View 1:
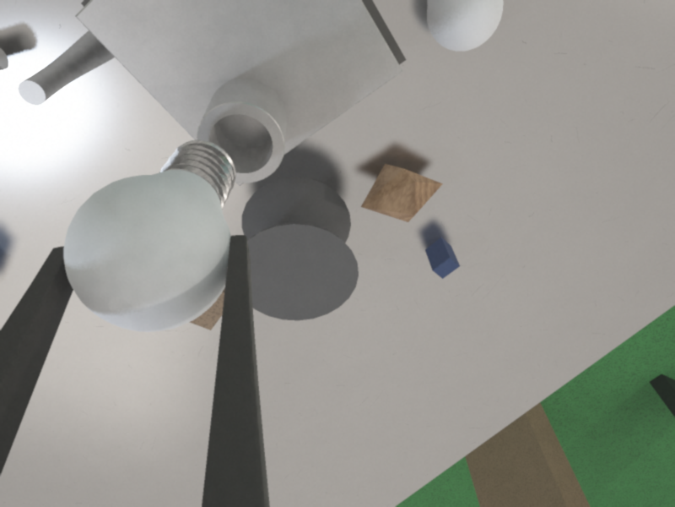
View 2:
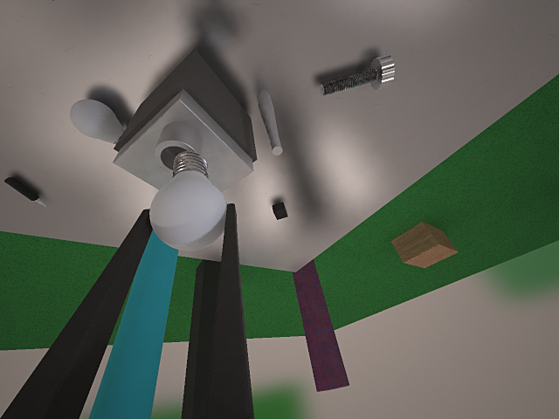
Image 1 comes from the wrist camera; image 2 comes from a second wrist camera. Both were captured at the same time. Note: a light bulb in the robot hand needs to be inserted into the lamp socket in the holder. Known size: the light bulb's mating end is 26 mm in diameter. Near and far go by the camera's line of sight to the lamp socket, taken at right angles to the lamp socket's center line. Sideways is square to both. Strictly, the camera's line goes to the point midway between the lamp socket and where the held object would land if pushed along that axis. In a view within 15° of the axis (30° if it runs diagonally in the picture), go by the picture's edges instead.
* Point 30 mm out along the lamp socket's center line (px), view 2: [171, 183]
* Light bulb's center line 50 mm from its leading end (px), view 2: [191, 208]
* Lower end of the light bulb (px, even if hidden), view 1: [205, 168]
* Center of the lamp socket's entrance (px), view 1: [241, 145]
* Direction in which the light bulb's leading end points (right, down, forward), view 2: [-0.26, -0.73, 0.63]

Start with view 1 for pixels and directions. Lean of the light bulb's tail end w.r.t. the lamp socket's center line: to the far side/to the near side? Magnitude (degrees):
Far side, 3.1 degrees

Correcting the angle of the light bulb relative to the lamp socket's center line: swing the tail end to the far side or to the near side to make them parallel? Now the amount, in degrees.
Near side, 3.1 degrees
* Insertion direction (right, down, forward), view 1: [-0.06, -0.61, 0.79]
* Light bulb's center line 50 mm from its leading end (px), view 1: [160, 242]

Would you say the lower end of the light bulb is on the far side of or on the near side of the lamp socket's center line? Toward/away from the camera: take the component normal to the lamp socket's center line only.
Far side

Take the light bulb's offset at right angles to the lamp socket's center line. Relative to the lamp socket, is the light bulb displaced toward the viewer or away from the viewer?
Away from the viewer

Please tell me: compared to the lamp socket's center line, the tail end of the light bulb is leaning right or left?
Left
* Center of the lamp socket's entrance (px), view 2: [177, 159]
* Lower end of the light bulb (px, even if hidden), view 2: [190, 163]
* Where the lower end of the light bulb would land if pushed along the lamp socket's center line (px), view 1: [210, 154]
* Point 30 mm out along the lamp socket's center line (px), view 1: [232, 179]
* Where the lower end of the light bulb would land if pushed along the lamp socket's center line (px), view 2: [192, 154]
